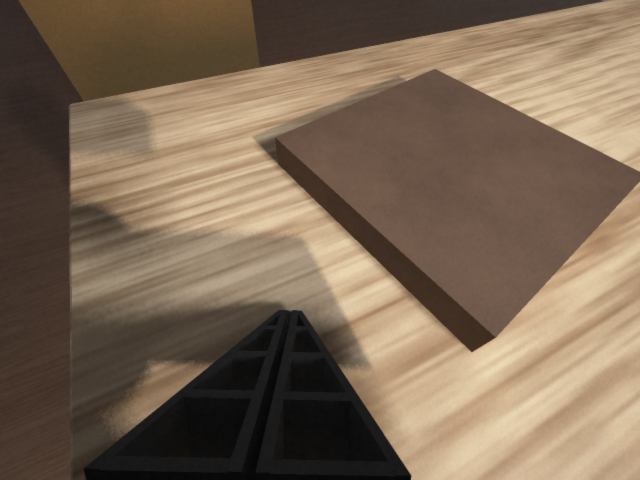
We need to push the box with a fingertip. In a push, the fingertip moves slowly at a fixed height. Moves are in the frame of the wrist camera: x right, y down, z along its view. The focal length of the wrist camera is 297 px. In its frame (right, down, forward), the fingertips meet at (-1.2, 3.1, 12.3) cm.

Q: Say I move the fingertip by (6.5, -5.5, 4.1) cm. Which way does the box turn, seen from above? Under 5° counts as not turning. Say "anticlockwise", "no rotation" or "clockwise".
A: no rotation

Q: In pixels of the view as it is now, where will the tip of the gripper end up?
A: (415, 197)
